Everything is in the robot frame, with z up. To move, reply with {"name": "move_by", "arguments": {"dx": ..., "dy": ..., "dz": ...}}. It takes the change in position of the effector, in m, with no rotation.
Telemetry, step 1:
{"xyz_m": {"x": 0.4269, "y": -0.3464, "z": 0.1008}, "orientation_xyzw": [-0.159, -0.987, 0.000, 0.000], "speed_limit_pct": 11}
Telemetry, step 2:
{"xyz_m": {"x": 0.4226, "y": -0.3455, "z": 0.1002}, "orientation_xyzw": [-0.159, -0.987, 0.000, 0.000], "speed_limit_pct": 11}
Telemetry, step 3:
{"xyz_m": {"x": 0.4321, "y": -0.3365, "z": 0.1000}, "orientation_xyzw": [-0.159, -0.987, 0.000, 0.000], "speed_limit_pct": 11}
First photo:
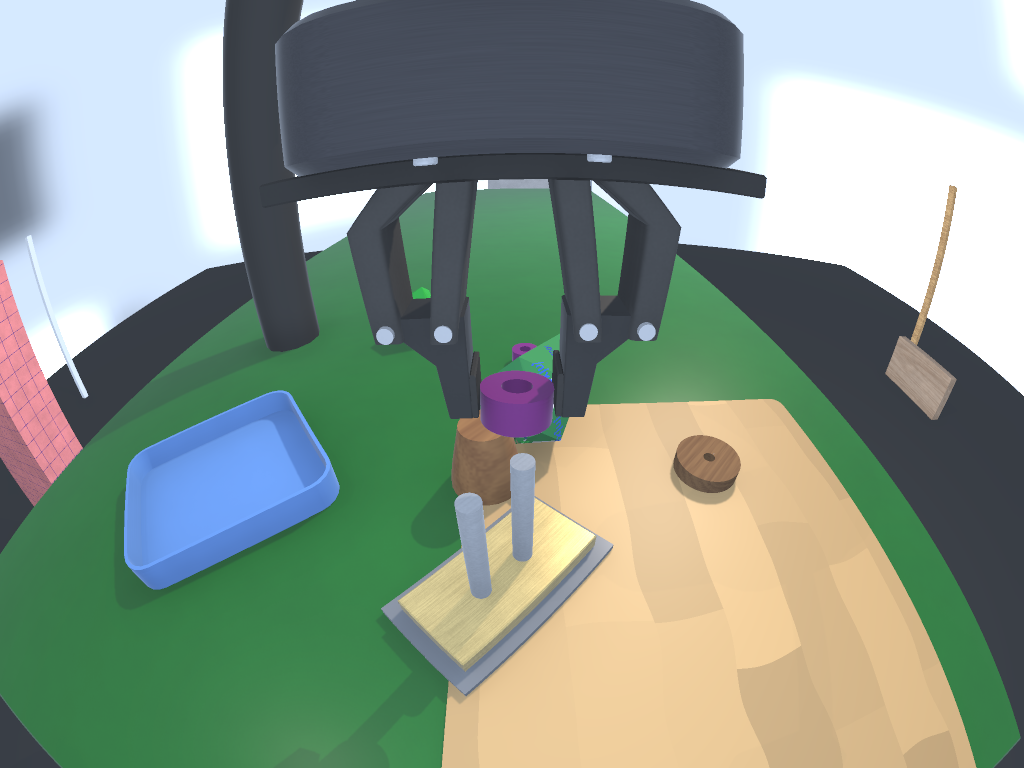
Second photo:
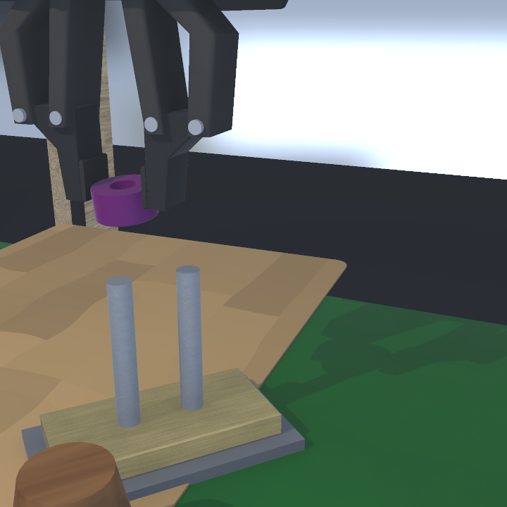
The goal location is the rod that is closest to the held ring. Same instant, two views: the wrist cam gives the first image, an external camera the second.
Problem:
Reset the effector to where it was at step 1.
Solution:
{"name": "move_by", "arguments": {"dx": -0.0052, "dy": -0.0099, "dz": 0.0008}}
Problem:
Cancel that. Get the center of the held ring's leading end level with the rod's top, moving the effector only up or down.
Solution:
{"name": "move_by", "arguments": {"dx": 0.0000, "dy": 0.0000, "dz": -0.0232}}
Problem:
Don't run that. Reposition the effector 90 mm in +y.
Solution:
{"name": "move_by", "arguments": {"dx": 0.0000, "dy": 0.0900, "dz": 0.0000}}
